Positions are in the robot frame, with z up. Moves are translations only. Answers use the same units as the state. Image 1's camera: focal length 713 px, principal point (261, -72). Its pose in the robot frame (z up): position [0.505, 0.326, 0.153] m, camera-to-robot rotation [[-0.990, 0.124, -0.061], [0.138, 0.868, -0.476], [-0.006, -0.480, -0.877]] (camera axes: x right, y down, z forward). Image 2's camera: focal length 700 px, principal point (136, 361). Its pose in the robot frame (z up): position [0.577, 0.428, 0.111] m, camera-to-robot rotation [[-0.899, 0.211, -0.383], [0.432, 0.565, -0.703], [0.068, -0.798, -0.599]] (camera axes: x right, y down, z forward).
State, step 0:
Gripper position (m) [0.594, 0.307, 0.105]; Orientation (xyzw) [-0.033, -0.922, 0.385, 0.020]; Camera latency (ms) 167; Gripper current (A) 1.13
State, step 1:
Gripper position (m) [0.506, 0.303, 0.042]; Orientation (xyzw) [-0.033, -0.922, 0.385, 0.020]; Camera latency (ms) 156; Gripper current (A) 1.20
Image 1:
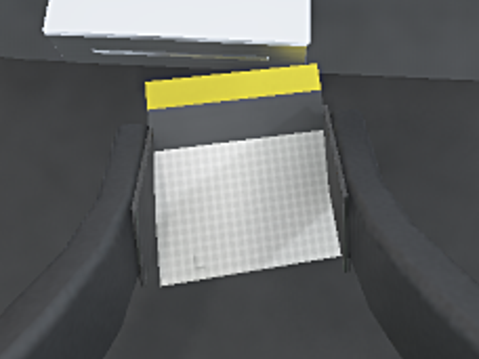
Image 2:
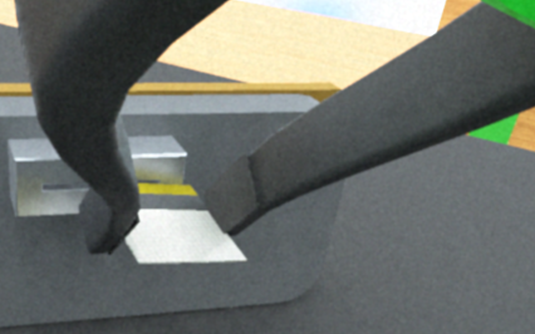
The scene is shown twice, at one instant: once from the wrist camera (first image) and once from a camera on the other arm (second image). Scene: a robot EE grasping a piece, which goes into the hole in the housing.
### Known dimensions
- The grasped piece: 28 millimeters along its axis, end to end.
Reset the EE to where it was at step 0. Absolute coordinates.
[0.594, 0.307, 0.105]
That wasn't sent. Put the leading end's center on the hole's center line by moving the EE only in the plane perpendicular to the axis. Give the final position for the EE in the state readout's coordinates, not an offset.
[0.514, 0.301, 0.041]
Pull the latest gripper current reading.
1.20 A
